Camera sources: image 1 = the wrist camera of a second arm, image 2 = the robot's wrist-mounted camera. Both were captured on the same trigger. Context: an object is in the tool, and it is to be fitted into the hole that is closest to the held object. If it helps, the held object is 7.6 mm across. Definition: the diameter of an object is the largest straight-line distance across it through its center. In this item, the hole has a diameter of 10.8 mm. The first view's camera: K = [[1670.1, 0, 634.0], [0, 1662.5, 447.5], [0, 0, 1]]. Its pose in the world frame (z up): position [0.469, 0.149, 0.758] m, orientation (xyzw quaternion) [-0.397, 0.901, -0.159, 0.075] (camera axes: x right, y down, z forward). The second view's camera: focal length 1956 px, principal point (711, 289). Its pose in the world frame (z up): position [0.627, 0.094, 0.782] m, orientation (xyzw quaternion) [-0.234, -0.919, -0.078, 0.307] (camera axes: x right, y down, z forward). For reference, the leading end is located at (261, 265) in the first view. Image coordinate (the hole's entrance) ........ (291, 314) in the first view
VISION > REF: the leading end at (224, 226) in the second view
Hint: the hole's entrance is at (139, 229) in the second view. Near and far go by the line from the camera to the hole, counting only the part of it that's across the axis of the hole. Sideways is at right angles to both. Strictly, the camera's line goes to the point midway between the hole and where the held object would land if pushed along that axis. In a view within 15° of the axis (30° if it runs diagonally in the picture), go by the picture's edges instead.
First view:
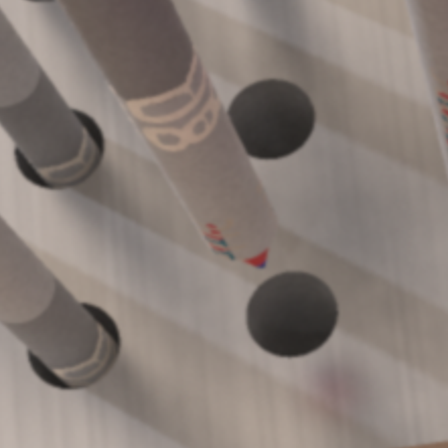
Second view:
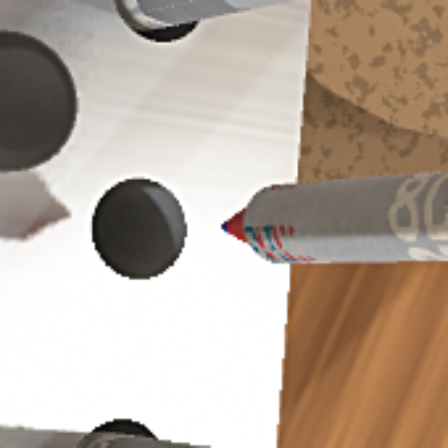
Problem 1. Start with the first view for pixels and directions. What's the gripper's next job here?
It's lined up and straight, so slide it straight in.
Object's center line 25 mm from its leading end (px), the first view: (206, 165)
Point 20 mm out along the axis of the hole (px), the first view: (255, 249)
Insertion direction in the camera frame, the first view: [0.00, 0.26, 0.96]
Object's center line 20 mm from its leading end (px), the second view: (329, 221)
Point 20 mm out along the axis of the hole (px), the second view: (231, 225)
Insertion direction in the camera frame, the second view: [-0.67, -0.01, 0.74]
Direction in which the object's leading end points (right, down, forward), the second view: [-0.67, 0.00, 0.74]
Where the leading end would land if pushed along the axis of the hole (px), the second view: (146, 229)
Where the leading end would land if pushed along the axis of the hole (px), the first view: (292, 319)
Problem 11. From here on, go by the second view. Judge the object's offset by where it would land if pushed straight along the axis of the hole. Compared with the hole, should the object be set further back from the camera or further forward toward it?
Further forward
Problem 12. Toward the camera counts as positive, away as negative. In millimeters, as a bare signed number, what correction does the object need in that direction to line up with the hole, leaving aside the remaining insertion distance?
0.7
